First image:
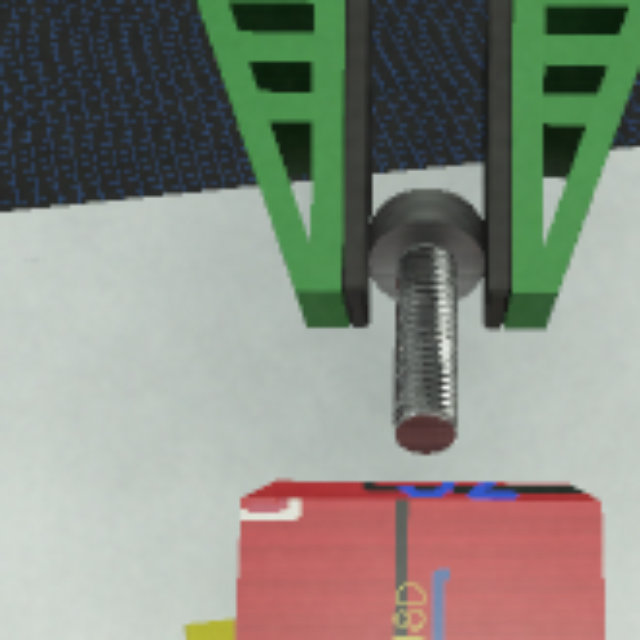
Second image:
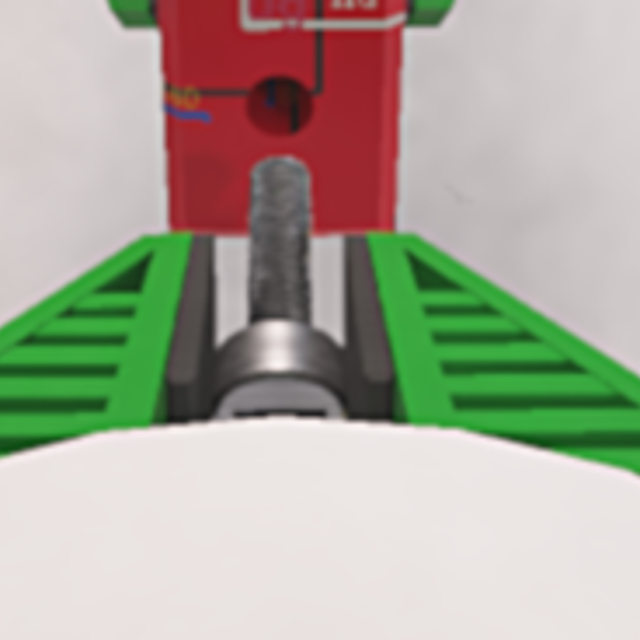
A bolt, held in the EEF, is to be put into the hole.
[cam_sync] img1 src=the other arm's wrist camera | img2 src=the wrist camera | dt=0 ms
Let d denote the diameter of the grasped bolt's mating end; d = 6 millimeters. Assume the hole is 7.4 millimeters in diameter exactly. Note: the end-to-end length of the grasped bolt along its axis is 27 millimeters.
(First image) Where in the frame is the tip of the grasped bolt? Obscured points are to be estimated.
(425, 434)

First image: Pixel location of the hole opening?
(423, 565)

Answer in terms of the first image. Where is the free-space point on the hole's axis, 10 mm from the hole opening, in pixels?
(424, 458)

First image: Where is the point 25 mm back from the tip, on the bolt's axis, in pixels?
(427, 244)

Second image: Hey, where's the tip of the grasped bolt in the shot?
(279, 176)

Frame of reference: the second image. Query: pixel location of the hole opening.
(279, 106)

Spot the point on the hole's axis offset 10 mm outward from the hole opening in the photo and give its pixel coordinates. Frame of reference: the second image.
(279, 150)

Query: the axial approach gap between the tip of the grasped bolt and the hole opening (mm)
12.8 mm

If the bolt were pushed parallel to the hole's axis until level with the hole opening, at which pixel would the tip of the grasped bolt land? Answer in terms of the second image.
(279, 118)

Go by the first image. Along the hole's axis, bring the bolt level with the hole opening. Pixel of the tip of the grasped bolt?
(424, 570)

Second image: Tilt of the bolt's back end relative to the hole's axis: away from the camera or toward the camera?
away

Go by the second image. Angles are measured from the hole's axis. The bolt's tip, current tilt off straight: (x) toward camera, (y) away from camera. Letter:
x

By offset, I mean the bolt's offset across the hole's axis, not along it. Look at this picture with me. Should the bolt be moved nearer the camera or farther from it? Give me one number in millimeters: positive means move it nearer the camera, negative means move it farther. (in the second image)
+1.4 mm

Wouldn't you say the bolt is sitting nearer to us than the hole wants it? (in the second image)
No

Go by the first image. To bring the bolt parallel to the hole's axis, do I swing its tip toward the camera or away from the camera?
away
